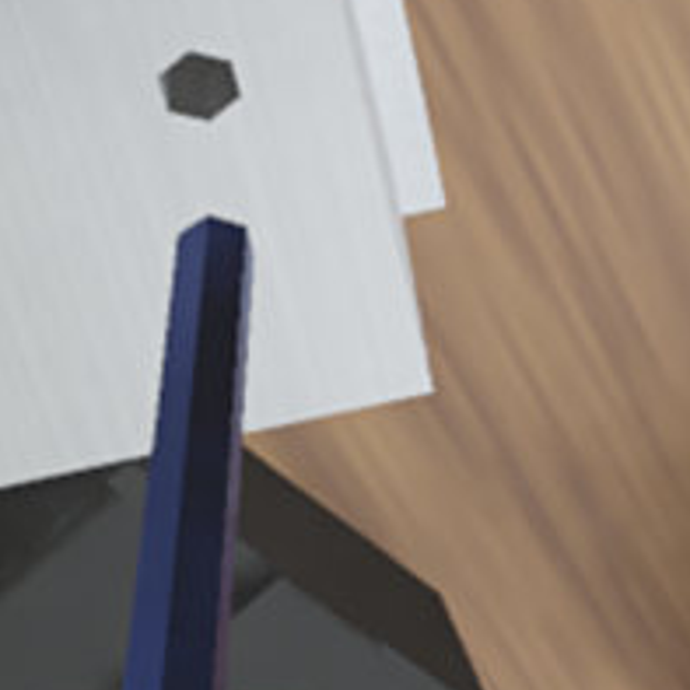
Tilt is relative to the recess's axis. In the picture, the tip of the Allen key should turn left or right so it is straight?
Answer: left
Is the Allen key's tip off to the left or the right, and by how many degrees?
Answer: The right, 5°
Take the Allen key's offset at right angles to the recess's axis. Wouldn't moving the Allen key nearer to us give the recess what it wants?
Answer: Yes
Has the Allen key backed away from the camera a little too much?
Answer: Yes
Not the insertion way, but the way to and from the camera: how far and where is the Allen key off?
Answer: 1.8 mm too far from the camera
